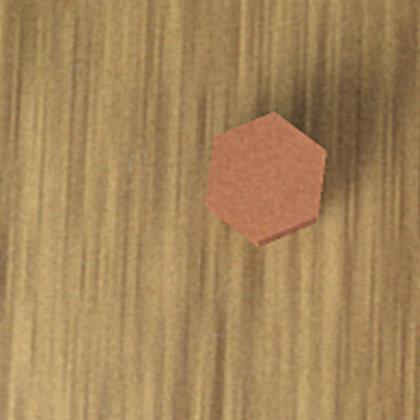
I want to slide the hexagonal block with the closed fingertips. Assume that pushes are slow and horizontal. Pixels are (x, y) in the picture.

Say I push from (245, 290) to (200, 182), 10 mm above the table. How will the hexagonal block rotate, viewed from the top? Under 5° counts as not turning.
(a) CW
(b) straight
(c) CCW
a
